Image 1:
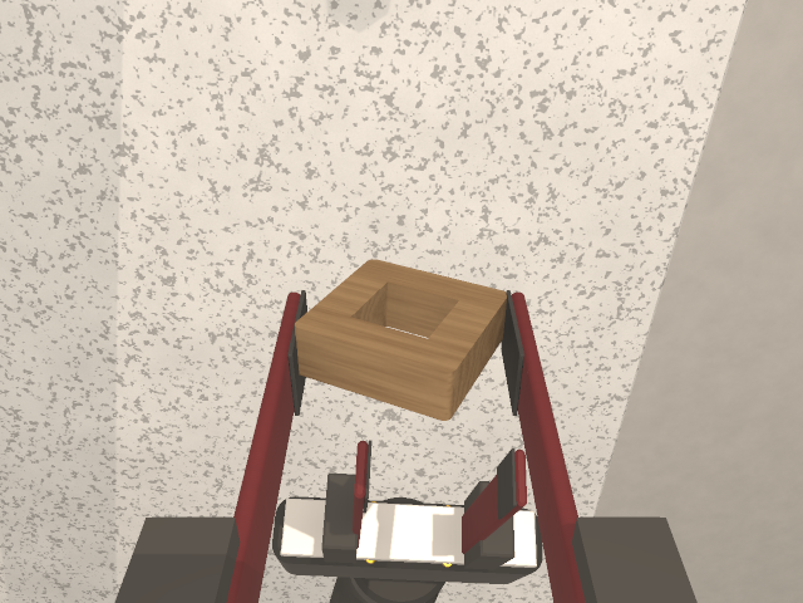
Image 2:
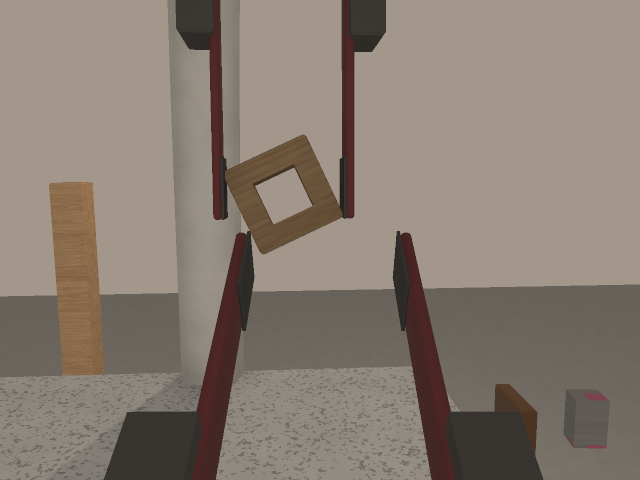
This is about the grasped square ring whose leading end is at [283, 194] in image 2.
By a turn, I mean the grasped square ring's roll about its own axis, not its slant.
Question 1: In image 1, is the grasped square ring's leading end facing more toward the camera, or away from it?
away
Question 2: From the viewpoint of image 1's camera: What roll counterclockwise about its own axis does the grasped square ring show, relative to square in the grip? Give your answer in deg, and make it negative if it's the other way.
-25
